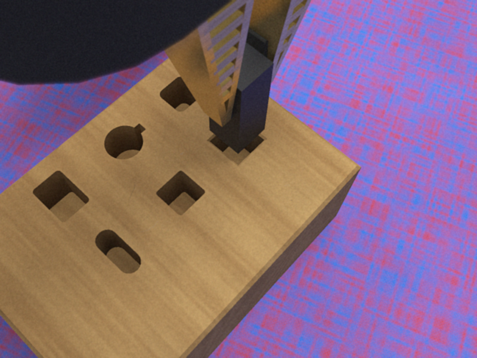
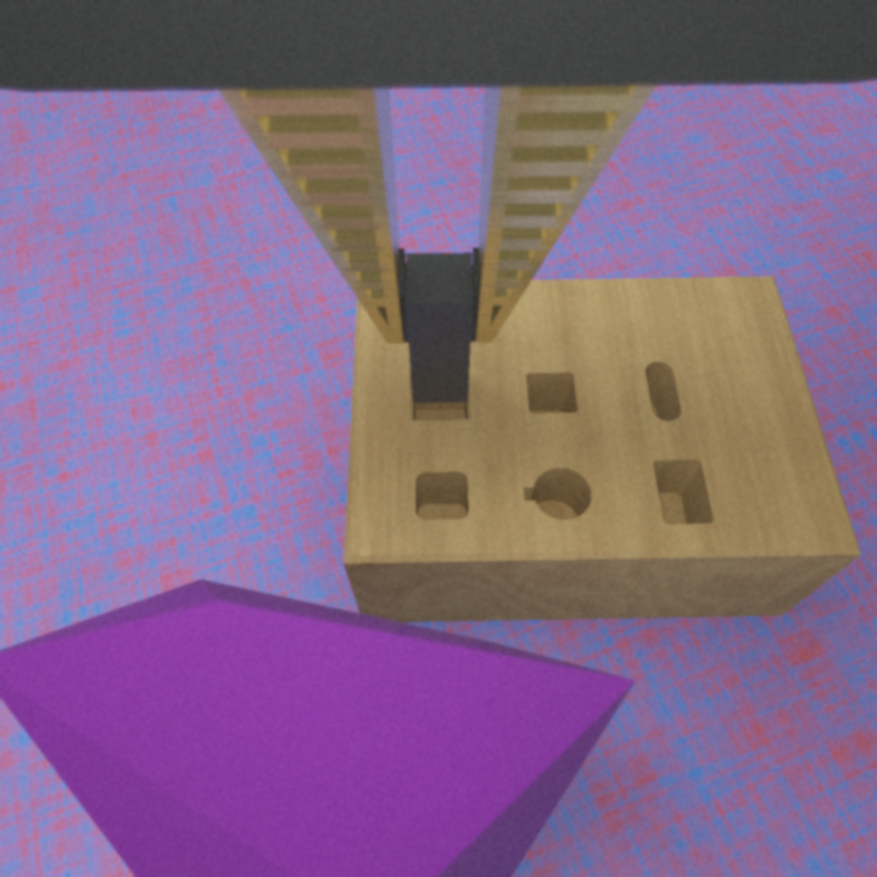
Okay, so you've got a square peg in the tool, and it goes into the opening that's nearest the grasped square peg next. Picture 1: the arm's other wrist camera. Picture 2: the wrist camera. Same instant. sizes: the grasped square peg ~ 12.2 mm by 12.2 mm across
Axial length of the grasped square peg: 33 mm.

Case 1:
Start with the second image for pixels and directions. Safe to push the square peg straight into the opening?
Yes. It's lined up and straight, so push it straight in.
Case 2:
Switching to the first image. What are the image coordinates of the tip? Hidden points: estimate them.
(237, 129)
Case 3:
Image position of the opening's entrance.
(237, 139)
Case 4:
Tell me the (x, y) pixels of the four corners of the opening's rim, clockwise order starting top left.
(209, 140), (236, 116), (264, 139), (238, 164)
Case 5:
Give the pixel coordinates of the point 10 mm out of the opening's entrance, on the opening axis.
(238, 123)
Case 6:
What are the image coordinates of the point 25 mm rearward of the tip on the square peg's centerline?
(239, 82)
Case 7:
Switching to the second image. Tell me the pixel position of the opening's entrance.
(439, 394)
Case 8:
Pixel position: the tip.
(440, 379)
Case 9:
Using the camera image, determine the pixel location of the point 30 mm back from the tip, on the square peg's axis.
(439, 288)
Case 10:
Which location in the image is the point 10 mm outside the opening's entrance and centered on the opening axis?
(439, 368)
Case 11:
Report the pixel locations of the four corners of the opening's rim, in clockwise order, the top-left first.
(412, 372), (466, 371), (468, 417), (412, 418)
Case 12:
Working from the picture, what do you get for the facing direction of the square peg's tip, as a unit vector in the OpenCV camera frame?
[0.01, 0.50, 0.87]
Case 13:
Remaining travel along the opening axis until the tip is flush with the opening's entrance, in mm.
6.1 mm
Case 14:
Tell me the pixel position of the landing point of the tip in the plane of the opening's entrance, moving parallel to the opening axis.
(440, 395)
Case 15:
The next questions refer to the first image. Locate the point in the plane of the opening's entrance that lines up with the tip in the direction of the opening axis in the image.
(236, 139)
